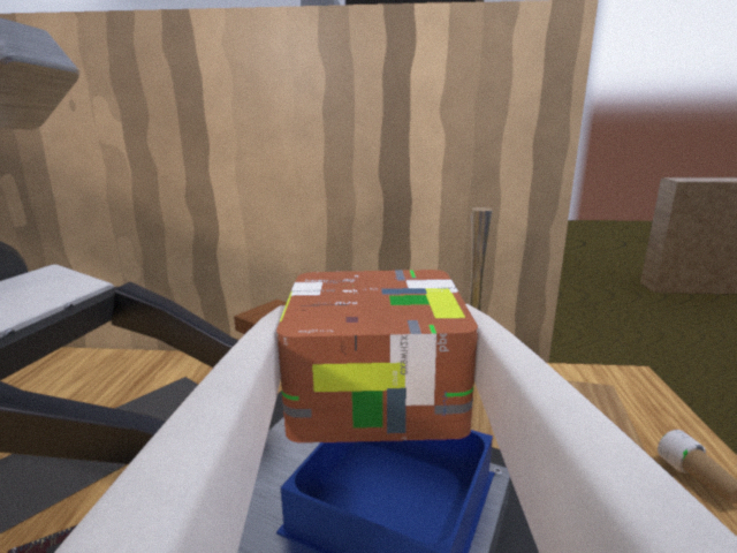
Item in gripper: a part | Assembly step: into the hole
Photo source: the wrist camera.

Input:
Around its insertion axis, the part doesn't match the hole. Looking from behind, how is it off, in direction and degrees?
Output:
Counter-clockwise by 28°
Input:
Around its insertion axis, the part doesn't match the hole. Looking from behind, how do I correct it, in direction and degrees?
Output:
Clockwise by 28°
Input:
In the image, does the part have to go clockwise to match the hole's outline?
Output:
Yes.
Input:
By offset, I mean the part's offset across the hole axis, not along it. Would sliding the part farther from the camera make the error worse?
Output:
No
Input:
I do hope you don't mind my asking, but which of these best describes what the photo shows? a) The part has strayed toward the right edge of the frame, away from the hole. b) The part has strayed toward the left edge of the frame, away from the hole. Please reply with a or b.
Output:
b
